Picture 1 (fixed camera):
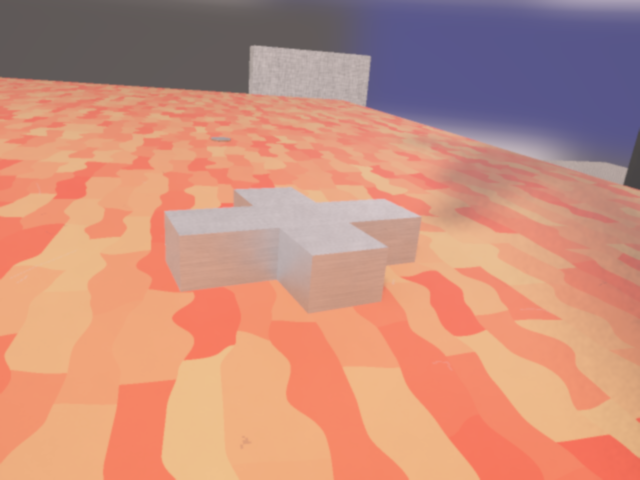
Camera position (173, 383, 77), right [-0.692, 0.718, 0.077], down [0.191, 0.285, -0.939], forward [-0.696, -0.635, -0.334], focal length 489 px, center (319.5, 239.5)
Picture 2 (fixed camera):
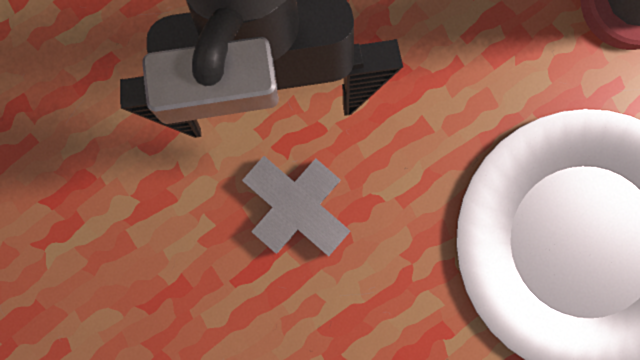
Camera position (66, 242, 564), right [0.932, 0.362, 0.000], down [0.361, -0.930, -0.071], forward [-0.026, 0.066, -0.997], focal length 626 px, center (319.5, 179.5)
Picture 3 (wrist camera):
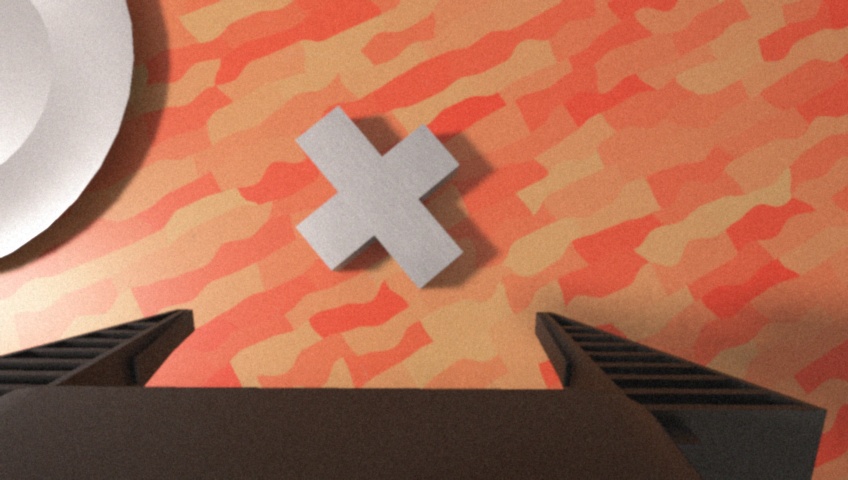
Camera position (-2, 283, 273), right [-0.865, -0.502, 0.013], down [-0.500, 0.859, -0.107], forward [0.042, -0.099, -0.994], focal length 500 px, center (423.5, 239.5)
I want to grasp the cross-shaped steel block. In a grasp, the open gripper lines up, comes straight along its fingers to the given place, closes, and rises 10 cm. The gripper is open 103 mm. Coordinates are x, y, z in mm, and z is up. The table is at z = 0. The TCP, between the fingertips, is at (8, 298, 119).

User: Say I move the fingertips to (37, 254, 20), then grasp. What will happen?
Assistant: It slips out of the fingers as they lift.

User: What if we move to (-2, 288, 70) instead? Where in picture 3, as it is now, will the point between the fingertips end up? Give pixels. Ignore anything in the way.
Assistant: (410, 304)

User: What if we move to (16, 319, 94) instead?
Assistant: (321, 359)

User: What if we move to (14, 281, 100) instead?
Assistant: (380, 265)

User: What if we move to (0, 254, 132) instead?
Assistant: (462, 203)

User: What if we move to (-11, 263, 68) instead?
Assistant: (460, 263)

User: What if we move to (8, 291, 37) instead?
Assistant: (390, 299)

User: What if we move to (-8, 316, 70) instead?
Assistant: (387, 374)
